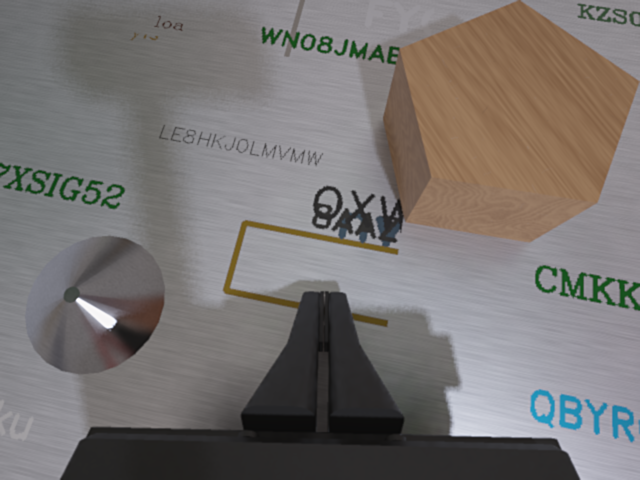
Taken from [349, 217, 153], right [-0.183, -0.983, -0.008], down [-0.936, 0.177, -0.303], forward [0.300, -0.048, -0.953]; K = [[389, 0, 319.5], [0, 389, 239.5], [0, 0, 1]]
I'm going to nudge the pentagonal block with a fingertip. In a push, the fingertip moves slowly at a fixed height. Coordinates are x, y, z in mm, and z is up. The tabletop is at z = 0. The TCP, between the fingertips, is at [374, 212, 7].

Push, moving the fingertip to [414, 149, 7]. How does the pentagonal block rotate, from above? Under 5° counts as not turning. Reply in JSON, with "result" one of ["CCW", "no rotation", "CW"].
{"result": "no rotation"}
